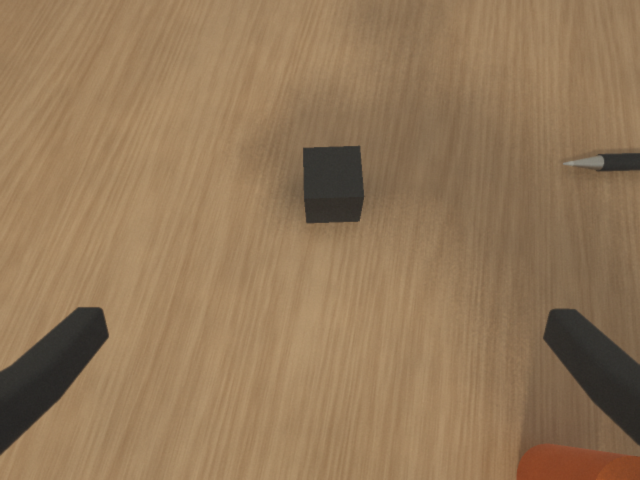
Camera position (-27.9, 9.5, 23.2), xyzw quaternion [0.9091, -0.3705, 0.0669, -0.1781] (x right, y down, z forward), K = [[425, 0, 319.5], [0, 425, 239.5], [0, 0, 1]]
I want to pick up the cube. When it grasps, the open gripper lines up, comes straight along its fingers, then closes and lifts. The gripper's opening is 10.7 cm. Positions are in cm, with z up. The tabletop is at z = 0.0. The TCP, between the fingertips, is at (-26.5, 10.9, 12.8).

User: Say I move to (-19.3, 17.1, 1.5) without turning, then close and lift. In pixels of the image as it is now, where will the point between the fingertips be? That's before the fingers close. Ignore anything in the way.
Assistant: (338, 195)

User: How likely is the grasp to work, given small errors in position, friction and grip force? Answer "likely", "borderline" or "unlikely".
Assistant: likely
